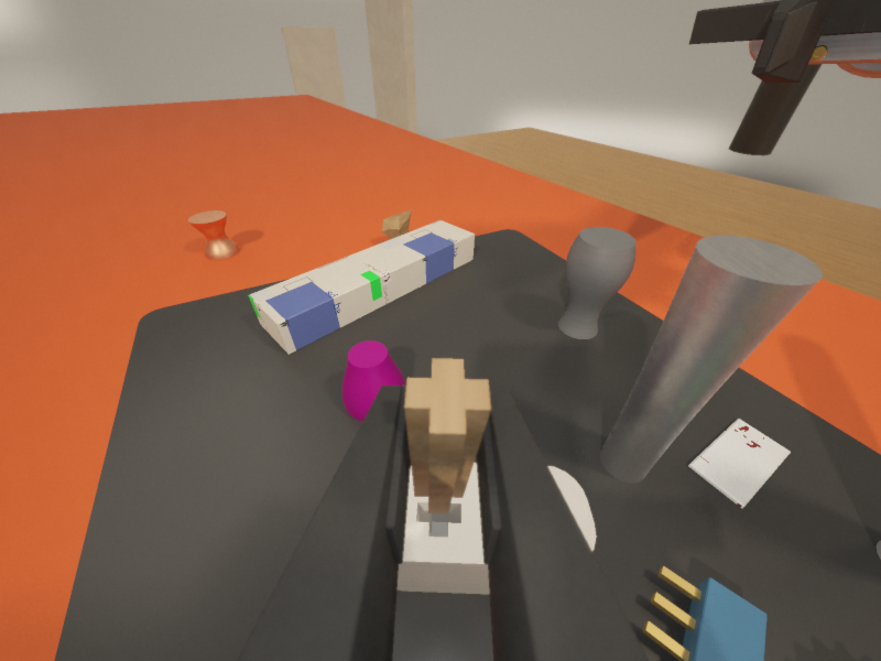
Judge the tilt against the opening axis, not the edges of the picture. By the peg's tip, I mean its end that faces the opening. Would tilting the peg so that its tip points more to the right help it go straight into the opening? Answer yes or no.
yes

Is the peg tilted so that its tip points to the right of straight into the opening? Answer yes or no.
no

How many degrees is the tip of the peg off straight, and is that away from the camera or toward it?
11°, away from the camera

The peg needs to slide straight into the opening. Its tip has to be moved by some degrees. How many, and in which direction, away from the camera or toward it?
11 degrees, toward the camera.

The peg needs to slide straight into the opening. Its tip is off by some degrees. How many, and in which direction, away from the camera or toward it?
11 degrees, away from the camera.
